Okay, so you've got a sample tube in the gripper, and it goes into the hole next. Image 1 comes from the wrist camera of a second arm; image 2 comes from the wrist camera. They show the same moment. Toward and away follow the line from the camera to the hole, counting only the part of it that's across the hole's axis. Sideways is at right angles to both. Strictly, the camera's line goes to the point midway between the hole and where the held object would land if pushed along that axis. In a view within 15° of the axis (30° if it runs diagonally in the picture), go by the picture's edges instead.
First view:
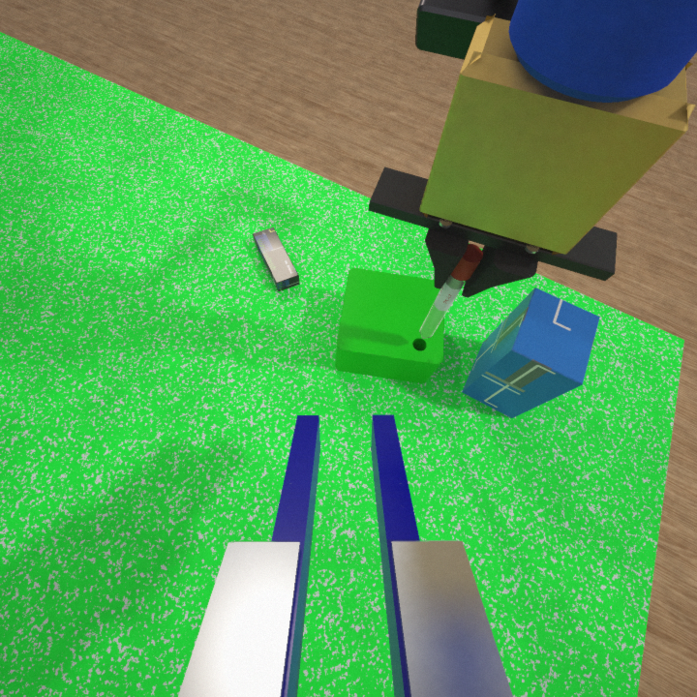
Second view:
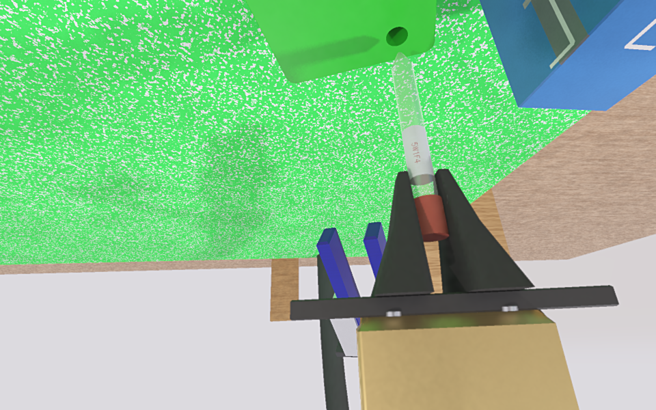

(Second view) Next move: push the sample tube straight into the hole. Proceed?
Yes. It's lined up and straight, so slide it straight in.
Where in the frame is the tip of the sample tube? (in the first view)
[423, 337]
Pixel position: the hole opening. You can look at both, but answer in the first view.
[419, 344]
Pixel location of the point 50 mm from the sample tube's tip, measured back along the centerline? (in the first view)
[445, 297]
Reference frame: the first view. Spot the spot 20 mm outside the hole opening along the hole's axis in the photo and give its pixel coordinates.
[427, 331]
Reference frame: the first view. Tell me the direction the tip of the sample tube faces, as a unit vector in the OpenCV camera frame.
[-0.06, 0.42, 0.91]
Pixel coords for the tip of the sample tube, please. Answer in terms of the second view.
[399, 54]
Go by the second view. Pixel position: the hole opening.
[396, 36]
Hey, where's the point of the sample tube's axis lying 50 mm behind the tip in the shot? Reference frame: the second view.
[415, 146]
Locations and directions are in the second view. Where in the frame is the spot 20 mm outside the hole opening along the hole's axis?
[402, 68]
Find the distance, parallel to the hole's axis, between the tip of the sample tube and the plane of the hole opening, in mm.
11 mm
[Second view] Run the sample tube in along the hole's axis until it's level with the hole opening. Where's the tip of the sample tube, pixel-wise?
[396, 36]
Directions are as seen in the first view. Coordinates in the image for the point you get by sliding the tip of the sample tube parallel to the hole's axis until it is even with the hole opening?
[419, 344]
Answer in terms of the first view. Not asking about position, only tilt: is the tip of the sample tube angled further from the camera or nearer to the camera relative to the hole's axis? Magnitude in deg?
0 deg
